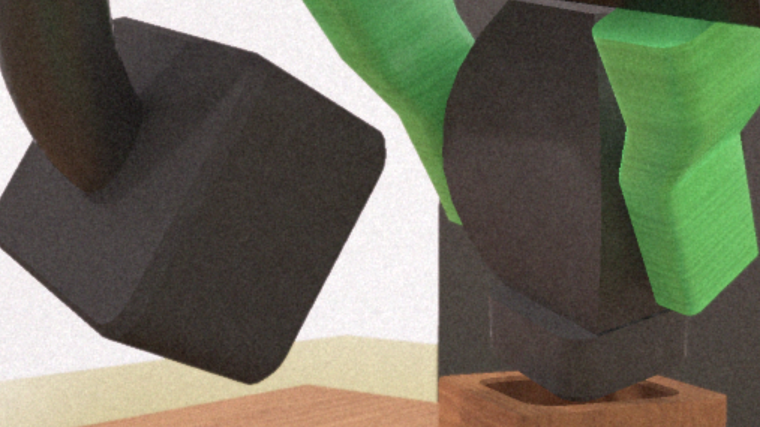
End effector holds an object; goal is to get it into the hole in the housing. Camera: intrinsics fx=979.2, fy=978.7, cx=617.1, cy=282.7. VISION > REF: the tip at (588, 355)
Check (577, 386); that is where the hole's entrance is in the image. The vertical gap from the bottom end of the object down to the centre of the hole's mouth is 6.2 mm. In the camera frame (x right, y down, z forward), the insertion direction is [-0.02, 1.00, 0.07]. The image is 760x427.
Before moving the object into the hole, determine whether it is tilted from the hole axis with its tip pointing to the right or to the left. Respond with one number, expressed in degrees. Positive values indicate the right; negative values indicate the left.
1
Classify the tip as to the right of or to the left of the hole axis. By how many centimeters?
0.2 cm right
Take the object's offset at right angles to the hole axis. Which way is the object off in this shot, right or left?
It's off to the right.
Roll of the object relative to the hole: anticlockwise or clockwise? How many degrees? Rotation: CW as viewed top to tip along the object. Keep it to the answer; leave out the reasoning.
11° anticlockwise
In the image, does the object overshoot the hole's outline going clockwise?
No.
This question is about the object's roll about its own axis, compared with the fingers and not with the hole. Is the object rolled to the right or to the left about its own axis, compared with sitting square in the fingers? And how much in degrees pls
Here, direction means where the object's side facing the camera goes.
5° left
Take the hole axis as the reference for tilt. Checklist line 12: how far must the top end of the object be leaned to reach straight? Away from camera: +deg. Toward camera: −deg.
19°
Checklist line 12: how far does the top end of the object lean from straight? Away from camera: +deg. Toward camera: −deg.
-19°
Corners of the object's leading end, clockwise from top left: (485, 350), (599, 312), (692, 360), (575, 407)
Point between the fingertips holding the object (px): (588, 232)
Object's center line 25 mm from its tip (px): (588, 241)
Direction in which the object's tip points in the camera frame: [-0.01, 0.92, 0.39]
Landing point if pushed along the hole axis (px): (587, 385)
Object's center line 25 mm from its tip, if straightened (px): (590, 234)
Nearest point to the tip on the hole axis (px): (578, 356)
